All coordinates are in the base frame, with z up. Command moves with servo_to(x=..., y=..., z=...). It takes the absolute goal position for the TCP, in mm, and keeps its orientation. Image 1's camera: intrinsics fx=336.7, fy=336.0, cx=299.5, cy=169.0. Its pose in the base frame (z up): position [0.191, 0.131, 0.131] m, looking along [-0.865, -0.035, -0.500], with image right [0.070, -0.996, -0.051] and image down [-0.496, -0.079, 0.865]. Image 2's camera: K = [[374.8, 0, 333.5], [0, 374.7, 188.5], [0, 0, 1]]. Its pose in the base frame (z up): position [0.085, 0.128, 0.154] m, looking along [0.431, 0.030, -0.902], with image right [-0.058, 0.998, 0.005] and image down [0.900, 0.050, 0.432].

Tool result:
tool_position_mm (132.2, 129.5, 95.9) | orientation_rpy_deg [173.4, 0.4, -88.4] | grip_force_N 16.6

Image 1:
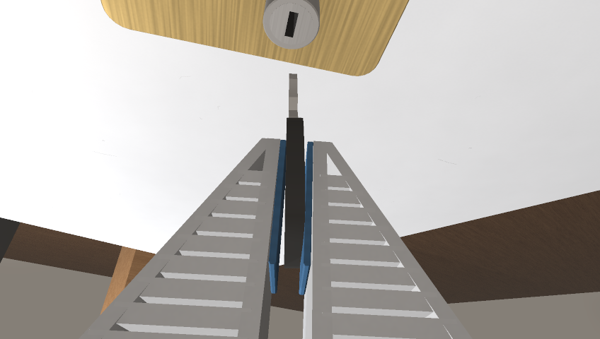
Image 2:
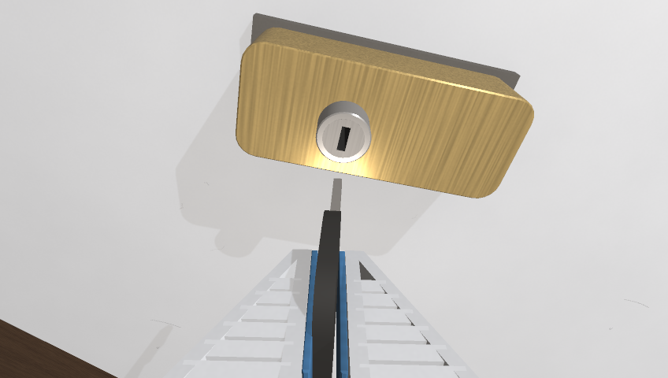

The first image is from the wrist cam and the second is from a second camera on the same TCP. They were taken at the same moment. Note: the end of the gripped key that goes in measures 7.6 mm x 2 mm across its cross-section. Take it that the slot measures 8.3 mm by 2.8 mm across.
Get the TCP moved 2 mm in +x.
servo_to(x=134.2, y=129.5, z=95.9)
